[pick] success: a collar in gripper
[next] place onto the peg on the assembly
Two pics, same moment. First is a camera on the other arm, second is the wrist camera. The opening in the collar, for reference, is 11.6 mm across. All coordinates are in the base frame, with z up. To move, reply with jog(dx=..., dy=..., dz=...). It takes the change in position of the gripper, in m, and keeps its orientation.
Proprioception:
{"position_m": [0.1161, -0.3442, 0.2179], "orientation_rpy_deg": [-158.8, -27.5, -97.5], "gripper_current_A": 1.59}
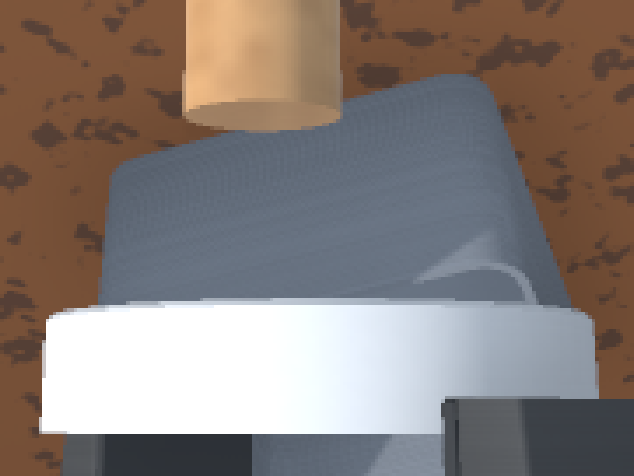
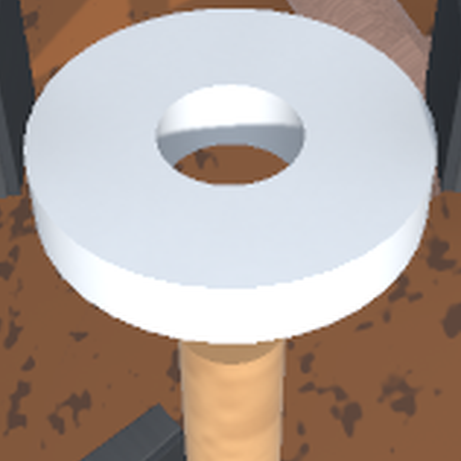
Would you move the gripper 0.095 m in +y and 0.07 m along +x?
jog(dx=0.0700, dy=0.0950, dz=0.0000)
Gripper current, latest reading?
1.59 A
